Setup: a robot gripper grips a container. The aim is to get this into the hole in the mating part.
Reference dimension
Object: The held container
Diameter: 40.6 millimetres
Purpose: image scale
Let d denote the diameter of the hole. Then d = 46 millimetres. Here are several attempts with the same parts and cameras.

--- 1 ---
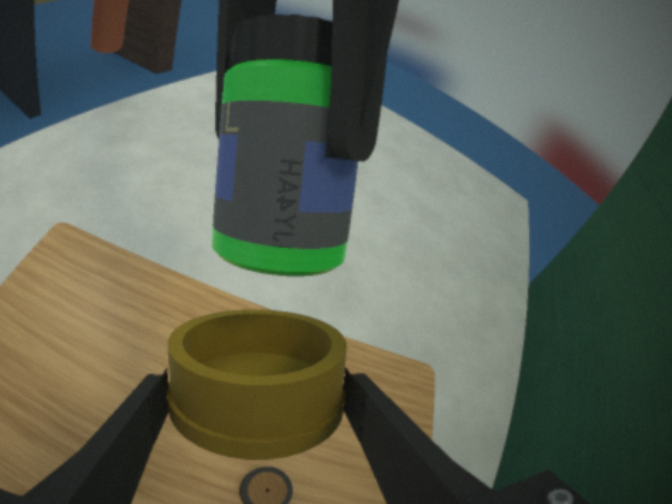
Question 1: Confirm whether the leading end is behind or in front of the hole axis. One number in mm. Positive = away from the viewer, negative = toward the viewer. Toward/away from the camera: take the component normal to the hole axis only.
5.0
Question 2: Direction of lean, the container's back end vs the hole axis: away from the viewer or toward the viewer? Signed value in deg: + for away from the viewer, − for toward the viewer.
-5.4
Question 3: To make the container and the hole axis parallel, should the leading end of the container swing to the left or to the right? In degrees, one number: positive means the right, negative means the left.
4.7
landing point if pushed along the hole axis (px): (275, 333)
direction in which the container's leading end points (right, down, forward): [-0.09, 0.97, 0.21]

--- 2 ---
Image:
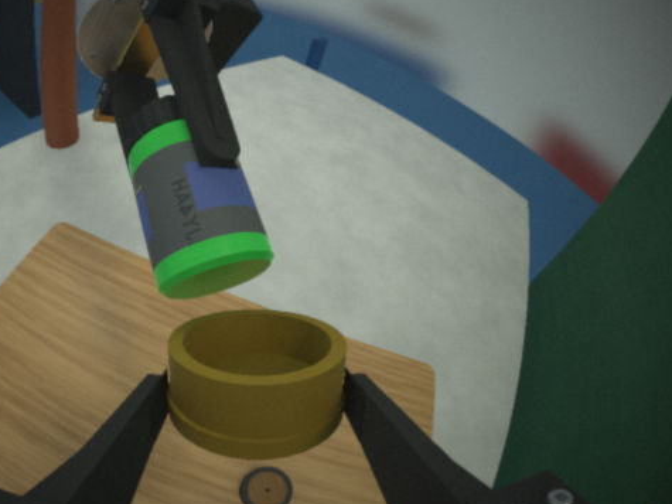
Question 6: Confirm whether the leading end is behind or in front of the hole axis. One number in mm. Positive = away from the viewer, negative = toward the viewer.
13.4
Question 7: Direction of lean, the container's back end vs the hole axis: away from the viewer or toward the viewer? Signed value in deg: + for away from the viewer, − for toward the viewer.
27.8
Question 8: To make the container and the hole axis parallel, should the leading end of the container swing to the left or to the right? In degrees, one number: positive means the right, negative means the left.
-18.4
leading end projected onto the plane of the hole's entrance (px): (219, 322)
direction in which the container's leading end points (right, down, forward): [0.32, 0.89, -0.33]

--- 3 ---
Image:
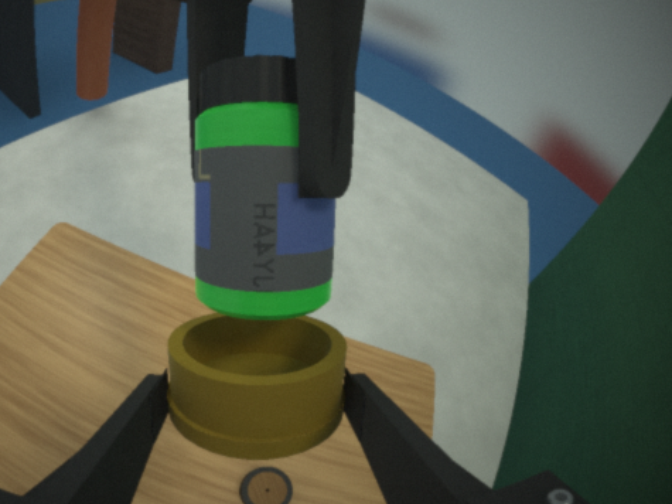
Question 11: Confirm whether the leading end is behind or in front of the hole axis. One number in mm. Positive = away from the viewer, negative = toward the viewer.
1.1
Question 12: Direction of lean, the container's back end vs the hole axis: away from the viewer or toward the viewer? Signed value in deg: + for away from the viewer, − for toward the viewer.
0.1
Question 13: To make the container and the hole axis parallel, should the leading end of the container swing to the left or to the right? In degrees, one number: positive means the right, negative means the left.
0.1
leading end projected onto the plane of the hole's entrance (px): (262, 337)
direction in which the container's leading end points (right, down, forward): [-0.01, 0.99, 0.12]

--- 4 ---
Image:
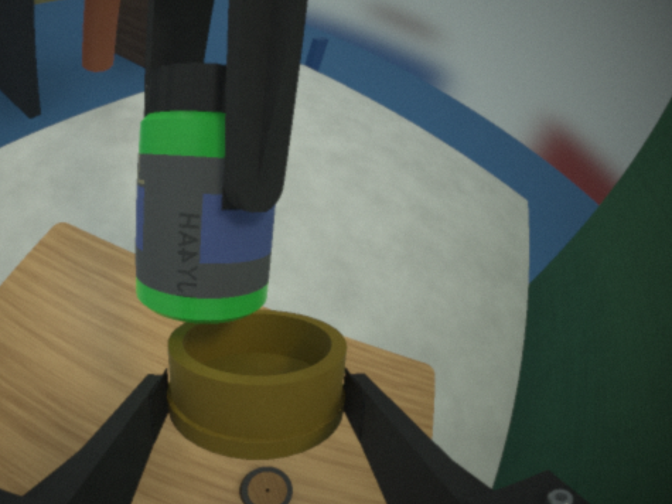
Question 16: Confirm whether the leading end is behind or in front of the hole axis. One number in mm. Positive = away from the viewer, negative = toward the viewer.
4.8
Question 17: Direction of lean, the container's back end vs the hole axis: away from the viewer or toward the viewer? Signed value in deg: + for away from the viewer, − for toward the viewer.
-4.1
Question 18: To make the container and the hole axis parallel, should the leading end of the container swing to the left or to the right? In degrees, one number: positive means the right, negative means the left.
3.4
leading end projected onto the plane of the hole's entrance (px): (202, 333)
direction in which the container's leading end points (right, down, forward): [-0.07, 0.98, 0.18]
